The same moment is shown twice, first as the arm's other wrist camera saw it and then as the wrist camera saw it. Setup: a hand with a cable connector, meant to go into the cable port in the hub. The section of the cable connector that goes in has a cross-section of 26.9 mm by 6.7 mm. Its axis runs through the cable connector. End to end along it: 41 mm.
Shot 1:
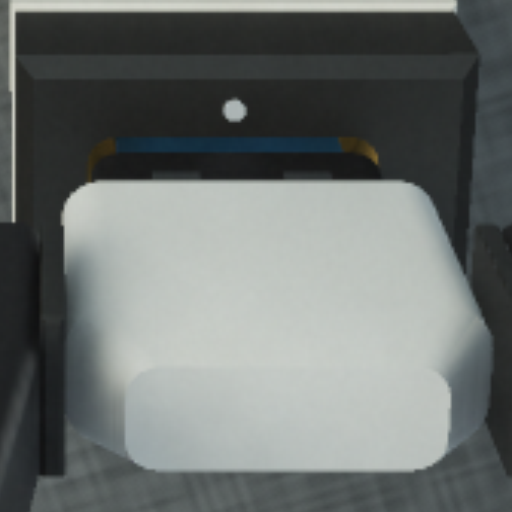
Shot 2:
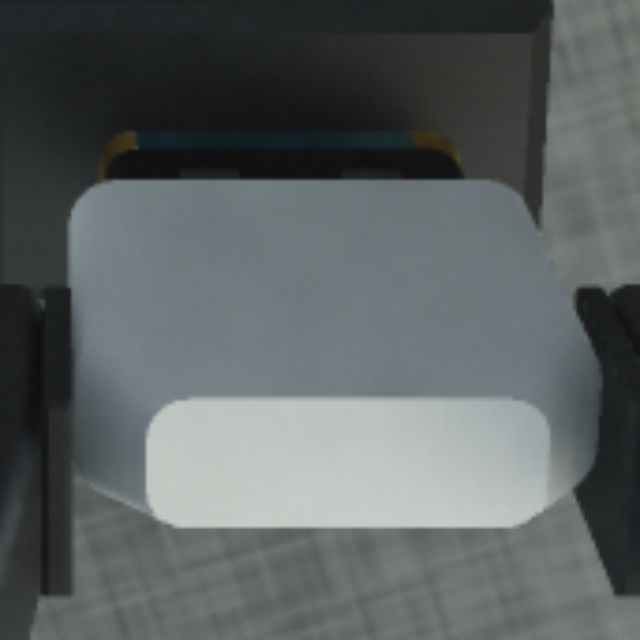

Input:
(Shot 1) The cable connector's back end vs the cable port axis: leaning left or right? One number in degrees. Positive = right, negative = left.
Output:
0

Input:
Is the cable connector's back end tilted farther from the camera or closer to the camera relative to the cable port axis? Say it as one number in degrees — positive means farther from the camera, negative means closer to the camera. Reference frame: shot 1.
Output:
0

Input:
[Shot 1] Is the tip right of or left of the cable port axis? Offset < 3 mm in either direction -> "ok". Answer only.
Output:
ok
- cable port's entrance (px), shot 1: (232, 172)
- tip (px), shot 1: (235, 185)
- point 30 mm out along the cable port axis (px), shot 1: (269, 330)
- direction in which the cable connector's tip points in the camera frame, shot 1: [0.00, -0.27, 0.96]
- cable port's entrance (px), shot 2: (279, 174)
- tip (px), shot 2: (282, 188)
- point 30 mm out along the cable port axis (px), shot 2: (320, 356)
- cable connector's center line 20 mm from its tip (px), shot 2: (310, 307)
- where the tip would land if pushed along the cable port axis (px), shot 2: (279, 174)
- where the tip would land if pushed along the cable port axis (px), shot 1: (232, 173)
